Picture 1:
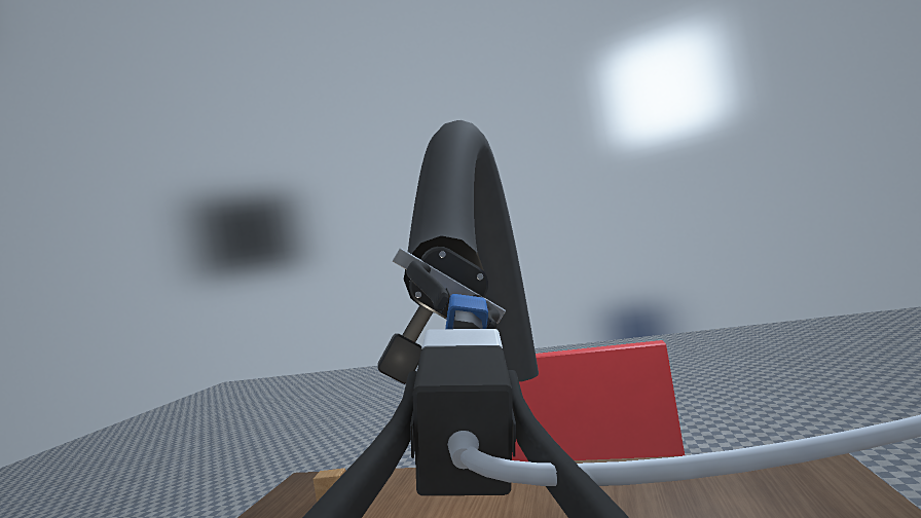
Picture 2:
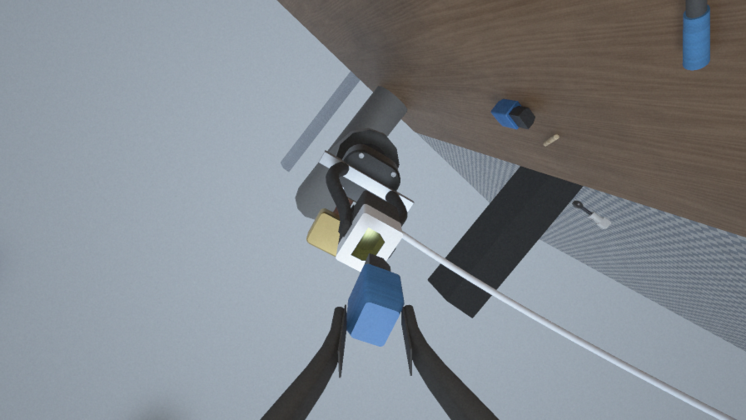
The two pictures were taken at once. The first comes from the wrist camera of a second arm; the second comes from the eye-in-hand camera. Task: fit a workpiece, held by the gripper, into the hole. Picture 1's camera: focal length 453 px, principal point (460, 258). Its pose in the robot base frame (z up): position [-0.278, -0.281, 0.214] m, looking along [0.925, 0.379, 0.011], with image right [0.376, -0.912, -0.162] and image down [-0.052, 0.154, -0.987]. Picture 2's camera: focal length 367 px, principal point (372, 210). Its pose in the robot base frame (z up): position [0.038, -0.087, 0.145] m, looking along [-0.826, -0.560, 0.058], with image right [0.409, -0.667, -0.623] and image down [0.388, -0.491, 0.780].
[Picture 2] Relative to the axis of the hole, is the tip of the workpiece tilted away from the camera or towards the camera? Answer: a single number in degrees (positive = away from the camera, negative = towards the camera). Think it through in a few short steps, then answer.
Tip at (373, 273)
30 mm back along its center line: (374, 310)
If it were straight, that would be at (374, 310)
The difference has a component of 0.0 px away from the camera
At about 2.0 px/mm, that's 0.0 / 2.0 = 0.0 mm
Its tail end leans asin(0.0 / 30) = 0° that way
Answer: 0
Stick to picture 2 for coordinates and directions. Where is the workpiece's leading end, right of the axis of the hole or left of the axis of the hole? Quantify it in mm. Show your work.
Tip at (373, 273), hole at (369, 246)
Gap along the axis ≈ 29.4 mm
Pushed straight in, it lands at (372, 246)
Its miss has a component of 3.6 px right
Scale that way ≈ 1.75 px/mm
Offset = 3.6 / 1.75 = 2.1 mm
Answer: 2.1 mm right
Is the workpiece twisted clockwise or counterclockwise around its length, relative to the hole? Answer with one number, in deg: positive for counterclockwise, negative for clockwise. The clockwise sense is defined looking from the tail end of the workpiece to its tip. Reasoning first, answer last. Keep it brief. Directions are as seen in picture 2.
Across its tip, its midline runs from (361, 269) to (385, 277)
Matched to the hole, that would run from (362, 267) to (384, 278)
So it's rolled about 9° counterclockwise
Answer: +9
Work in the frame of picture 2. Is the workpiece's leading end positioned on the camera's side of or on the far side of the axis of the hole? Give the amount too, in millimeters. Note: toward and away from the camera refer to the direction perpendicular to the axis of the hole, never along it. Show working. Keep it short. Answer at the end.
Tip at (373, 273), hole at (369, 246)
Gap along the axis ≈ 29.4 mm
Pushed straight in, it lands at (372, 246)
Its miss has a component of 0.2 px away from the camera
Scale that way ≈ 1.58 px/mm
Offset = 0.2 / 1.58 = 0.1 mm
Answer: 0.1 mm to the far side
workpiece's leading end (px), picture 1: (466, 343)
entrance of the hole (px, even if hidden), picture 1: (462, 372)
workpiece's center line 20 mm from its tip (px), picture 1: (465, 327)
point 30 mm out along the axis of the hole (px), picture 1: (461, 341)
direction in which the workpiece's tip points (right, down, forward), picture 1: [0.00, 0.21, -0.98]
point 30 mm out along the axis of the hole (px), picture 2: (369, 273)
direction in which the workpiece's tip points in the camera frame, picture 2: [-0.01, -0.35, 0.94]
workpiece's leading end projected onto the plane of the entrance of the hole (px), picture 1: (467, 375)
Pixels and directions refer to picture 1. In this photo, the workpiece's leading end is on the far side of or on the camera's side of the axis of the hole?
far side
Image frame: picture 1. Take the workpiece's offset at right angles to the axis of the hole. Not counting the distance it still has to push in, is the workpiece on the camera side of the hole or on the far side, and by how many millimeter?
On the far side, 1.0 mm.
